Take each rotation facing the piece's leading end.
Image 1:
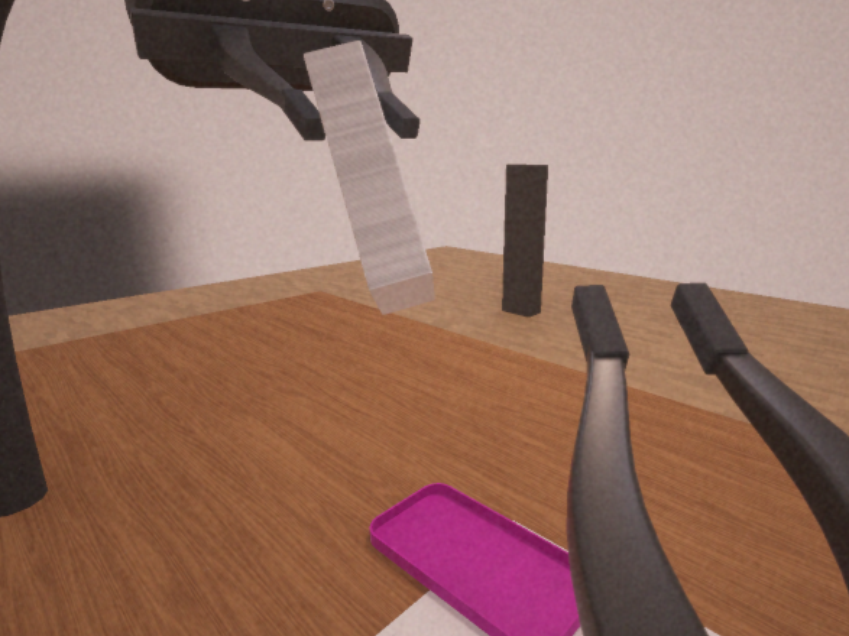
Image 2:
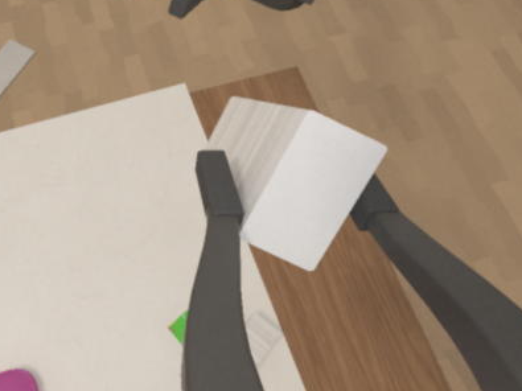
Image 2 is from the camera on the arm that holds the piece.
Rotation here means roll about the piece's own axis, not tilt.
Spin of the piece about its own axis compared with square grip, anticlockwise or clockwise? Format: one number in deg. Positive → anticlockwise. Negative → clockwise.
26
